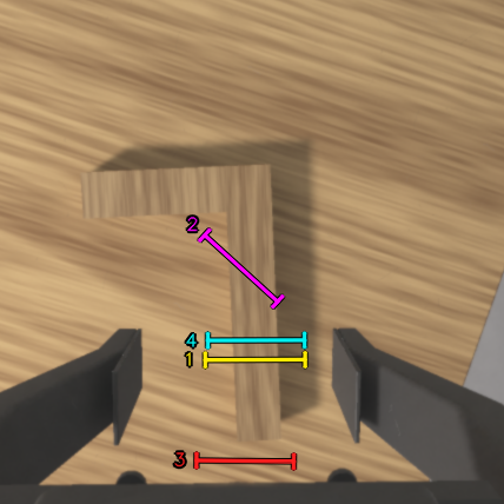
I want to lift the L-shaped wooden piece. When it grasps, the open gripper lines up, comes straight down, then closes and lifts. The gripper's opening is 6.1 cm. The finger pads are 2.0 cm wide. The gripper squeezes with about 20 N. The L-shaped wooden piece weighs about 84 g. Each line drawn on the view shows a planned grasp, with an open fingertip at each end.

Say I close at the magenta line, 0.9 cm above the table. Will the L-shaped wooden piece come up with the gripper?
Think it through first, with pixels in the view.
Open fingertips: (204, 235) and (277, 301)
Way in: a finger hits the L-shaped wooden piece at (276, 310).
Answer: No
